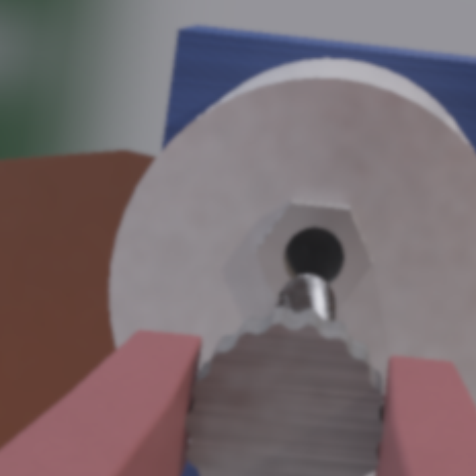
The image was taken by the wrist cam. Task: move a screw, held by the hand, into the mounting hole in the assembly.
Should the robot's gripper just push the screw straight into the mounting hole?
No. Shift the screw 1 mm up in the image. Then guide it straight in.
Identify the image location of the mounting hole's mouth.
(313, 258)
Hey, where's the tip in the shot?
(306, 304)
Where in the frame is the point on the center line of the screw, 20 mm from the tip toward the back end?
(297, 354)
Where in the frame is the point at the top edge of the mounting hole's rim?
(314, 227)
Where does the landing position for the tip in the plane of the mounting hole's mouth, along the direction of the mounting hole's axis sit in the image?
(313, 265)
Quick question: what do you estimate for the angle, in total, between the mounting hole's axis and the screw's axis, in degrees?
0
